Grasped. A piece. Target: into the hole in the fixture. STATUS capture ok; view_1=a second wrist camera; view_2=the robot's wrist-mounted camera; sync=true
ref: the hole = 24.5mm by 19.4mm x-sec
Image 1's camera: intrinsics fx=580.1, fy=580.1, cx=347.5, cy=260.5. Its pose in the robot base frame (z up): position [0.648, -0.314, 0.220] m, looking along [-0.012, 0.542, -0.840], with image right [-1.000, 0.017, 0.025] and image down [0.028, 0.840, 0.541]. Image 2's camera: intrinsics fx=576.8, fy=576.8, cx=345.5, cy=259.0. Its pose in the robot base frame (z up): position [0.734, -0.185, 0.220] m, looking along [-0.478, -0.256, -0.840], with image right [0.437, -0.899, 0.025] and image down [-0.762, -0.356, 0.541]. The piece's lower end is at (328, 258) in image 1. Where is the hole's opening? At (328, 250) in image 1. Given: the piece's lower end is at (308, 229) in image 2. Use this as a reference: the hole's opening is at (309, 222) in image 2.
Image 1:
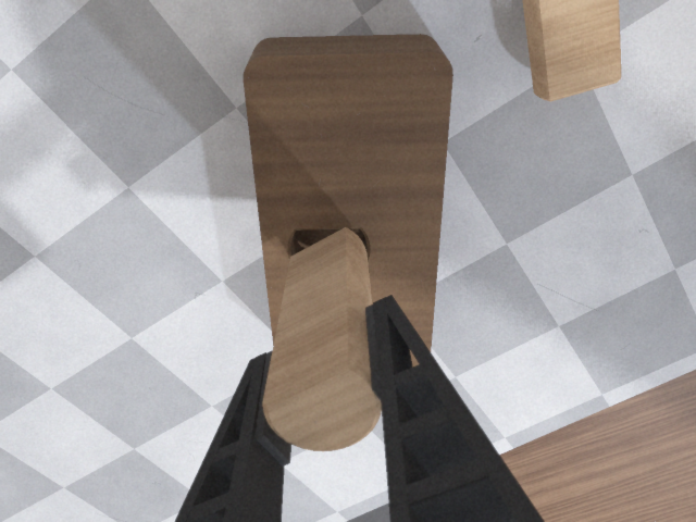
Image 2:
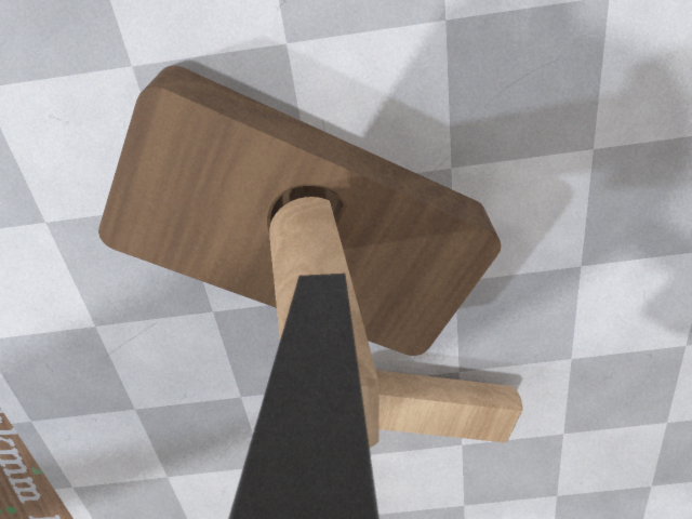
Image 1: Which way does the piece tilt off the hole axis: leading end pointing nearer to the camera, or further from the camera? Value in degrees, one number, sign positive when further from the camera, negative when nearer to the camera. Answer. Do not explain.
8.3
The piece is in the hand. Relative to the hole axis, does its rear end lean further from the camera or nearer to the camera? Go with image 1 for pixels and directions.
nearer
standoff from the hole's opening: 4.2 mm
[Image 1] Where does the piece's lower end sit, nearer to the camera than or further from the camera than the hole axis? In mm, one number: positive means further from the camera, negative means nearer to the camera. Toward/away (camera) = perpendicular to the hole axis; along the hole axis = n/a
0.2
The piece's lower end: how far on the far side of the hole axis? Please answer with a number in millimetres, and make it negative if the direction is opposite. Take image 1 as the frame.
0.2
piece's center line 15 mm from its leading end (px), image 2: (314, 257)
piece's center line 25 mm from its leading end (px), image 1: (327, 295)
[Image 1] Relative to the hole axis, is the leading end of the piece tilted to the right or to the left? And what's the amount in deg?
0.9° right
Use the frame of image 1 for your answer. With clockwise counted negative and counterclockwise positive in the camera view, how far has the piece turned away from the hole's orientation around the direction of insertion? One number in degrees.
+28.4°
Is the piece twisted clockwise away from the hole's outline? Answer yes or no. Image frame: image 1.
No
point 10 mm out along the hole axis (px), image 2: (308, 239)
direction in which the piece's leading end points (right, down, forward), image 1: [-0.01, -0.41, 0.91]
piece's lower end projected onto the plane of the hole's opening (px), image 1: (328, 250)
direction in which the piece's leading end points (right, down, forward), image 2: [-0.16, -0.58, 0.80]
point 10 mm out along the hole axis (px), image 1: (328, 267)
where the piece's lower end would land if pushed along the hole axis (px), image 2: (309, 222)
